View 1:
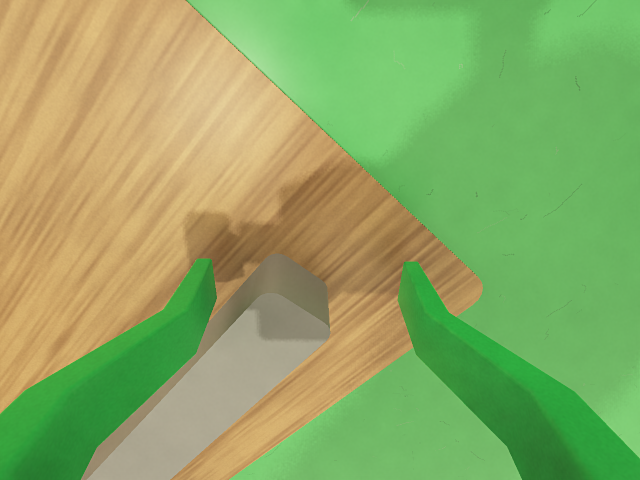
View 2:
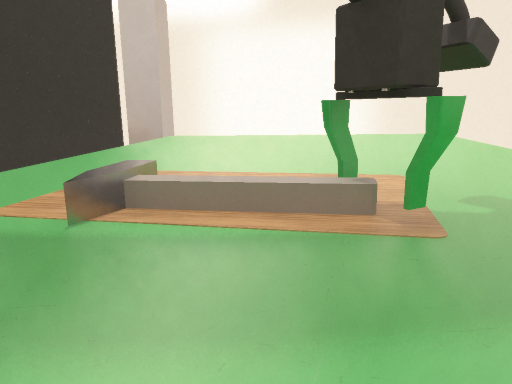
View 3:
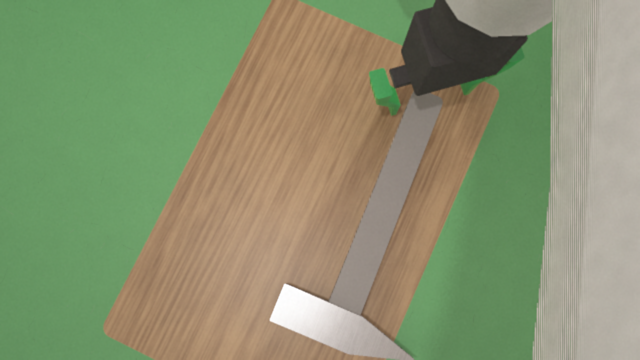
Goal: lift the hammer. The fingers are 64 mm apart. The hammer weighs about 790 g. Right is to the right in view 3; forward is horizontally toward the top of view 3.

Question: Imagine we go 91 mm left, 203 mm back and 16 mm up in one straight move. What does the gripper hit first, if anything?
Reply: The hammer
